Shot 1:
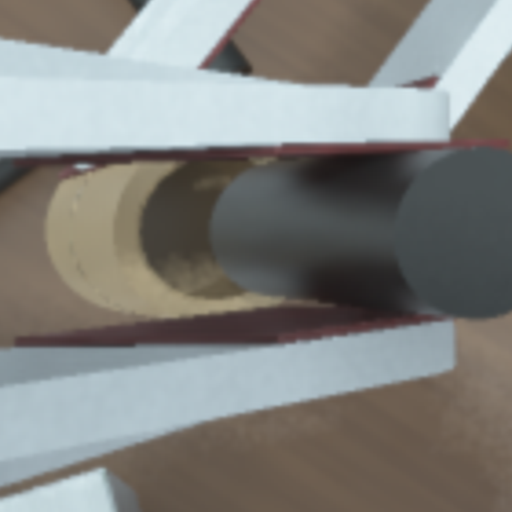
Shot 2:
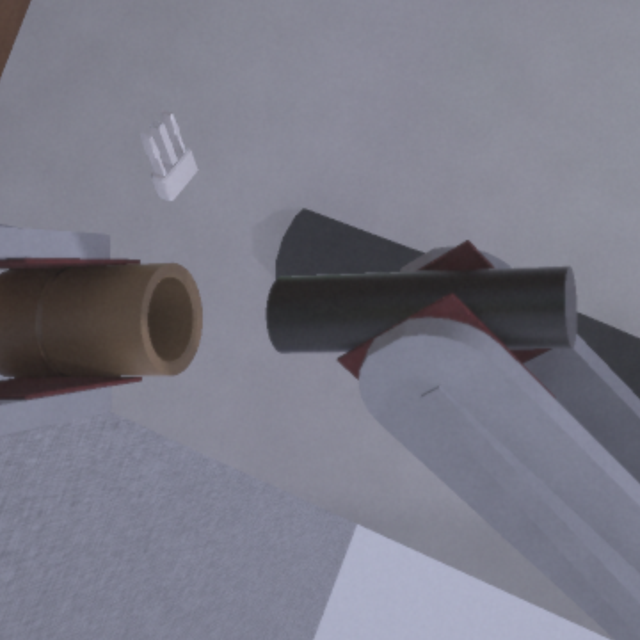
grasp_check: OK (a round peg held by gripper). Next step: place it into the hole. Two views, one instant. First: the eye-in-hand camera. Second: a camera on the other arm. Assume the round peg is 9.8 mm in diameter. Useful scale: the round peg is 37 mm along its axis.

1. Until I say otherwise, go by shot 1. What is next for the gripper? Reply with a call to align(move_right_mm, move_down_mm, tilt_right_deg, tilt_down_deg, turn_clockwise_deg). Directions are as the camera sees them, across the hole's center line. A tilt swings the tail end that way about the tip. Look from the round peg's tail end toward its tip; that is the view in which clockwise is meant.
align(-0.2, 0.0, 0, 0, 0)
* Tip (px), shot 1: (285, 228)
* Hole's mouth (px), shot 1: (221, 227)
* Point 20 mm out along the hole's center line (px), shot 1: (301, 228)
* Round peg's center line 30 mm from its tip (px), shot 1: (438, 231)
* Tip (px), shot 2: (283, 314)
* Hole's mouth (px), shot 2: (173, 318)
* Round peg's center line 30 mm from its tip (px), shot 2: (514, 308)
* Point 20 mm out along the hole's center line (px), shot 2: (317, 315)
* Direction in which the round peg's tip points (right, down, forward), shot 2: [-0.98, 0.04, 0.21]
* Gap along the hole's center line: 15.5 mm
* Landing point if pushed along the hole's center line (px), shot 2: (173, 317)
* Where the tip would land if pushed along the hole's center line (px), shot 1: (224, 227)
